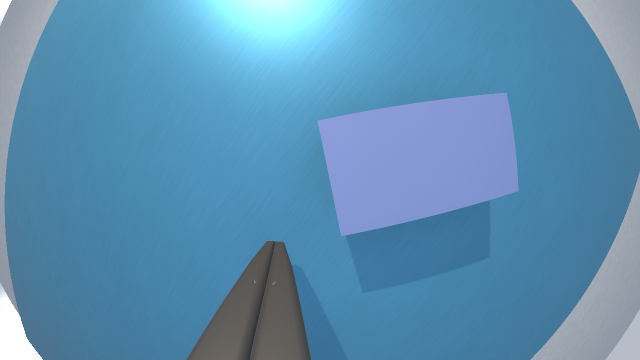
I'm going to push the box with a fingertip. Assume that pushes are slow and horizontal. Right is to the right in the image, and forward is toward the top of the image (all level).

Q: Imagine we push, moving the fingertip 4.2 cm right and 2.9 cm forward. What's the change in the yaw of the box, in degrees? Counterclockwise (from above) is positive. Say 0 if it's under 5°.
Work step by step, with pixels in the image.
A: The push goes from (276, 248) to (353, 199).
In the image, it goes mostly right.
The center of mass is at (417, 156). Projected to the push's height, it's at (413, 155).
The push's line passes through the center of mass.
Pushing right, through the center of mass, slides it with almost no turn.
Answer: 0

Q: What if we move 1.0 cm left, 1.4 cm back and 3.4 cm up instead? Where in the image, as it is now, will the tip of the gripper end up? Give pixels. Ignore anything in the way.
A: (245, 301)

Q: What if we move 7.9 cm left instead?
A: (162, 238)
